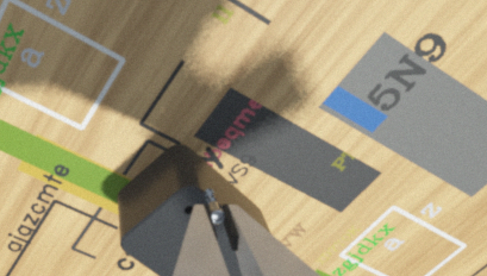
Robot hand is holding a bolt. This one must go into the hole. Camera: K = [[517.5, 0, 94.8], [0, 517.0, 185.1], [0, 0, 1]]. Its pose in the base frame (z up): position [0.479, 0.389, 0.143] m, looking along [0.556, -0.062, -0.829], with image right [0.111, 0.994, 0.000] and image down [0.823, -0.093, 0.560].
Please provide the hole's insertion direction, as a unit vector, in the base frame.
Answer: [0.00, 0.00, -1.00]
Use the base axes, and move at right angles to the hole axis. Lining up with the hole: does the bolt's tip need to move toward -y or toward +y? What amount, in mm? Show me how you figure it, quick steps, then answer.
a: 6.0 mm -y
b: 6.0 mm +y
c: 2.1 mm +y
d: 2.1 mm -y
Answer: Move to the right ≈ -7.7 mm, along [-0.22, 0.98, 0.00]
Move further from the camera ≈ 7.2 mm, along [0.98, 0.22, 0.00]
y: -7.7 × 0.98 + 7.2 × 0.22 = -6.0 mm
Answer: a
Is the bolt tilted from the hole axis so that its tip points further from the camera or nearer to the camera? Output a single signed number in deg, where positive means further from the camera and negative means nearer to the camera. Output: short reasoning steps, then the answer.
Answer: If it were straight, the bolt would be seen about 37° from end-on
It's seen about 27° from end-on
Its back end leans 37 - 27 = 10° nearer to the camera, so its tip points further from the camera
Answer: +10
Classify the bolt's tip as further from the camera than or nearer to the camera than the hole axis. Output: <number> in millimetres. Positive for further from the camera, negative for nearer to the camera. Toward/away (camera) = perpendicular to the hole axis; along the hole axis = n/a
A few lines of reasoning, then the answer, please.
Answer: Tip at [208, 192], hole at [189, 210]
Gap along the axis ≈ 2.5 mm
Pushed straight in, it lands at [207, 188]
Its miss has a component of 17.0 px nearer to the camera
Scale that way ≈ 2.37 px/mm
Offset = 17.0 / 2.37 = 7.2 mm
Answer: -7.2
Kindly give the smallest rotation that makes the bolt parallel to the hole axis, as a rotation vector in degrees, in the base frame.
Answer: [-2, 9, 0]
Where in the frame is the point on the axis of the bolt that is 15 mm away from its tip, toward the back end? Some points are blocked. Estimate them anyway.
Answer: [216, 213]
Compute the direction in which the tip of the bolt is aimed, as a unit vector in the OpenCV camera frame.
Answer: [0.05, -0.42, 0.91]
